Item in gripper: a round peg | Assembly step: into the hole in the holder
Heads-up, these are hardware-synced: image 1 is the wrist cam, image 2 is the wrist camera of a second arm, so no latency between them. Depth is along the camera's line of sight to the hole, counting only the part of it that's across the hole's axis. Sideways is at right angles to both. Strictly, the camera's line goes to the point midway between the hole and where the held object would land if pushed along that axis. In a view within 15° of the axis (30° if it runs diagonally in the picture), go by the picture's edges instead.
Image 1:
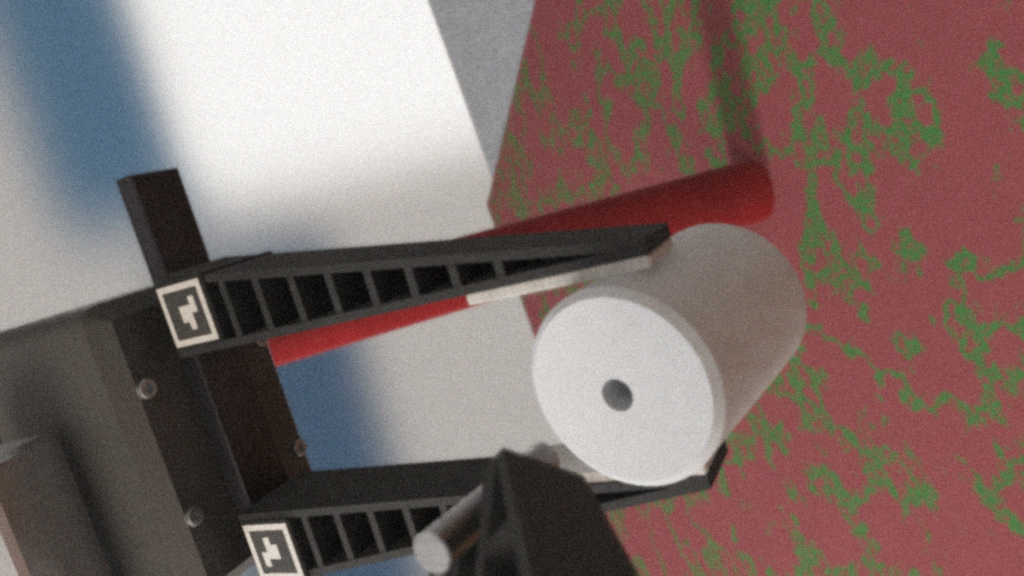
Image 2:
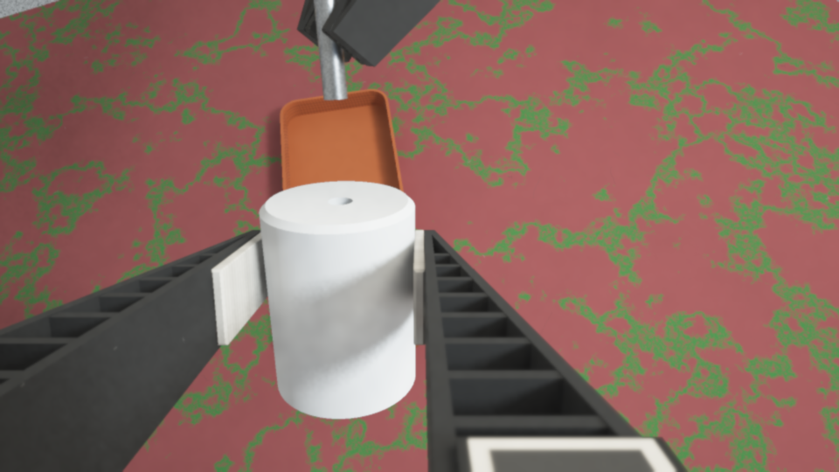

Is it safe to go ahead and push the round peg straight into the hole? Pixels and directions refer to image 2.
Not yet. Swing the round peg's tail end 2° right and 4° towards the camera, pivoting on its tip. Then slide it straight in.
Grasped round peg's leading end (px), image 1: (543, 459)
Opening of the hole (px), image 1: (617, 395)
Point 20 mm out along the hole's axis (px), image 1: (559, 445)
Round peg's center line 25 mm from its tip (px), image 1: (448, 539)
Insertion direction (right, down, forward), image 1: [0.56, -0.28, 0.78]
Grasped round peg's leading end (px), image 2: (335, 99)
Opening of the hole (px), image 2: (340, 201)
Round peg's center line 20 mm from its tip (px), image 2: (327, 5)
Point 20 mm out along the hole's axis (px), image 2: (336, 119)
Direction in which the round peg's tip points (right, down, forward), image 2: [0.05, 0.95, 0.30]
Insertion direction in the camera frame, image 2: [0.00, 0.93, 0.36]
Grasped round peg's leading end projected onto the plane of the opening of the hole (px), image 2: (341, 201)
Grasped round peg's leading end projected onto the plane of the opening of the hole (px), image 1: (617, 396)
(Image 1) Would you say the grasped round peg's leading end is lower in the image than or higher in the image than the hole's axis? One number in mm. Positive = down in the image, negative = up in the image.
+0.2
